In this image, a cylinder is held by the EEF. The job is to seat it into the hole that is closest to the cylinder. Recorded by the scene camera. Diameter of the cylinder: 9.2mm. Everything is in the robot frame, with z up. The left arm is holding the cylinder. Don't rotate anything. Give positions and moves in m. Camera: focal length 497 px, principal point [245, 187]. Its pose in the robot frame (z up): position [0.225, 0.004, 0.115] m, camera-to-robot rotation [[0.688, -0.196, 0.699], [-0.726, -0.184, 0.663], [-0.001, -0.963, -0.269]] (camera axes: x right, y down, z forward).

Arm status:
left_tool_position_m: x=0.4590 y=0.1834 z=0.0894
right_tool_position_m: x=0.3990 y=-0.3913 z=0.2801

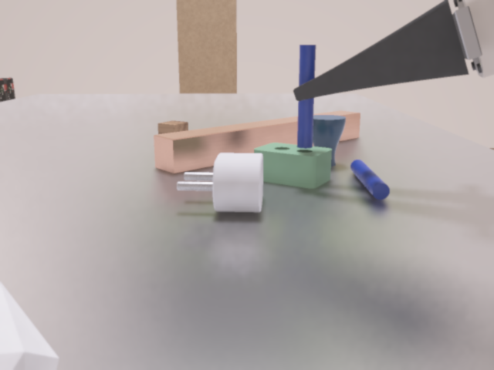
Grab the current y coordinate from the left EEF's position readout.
0.1834 m
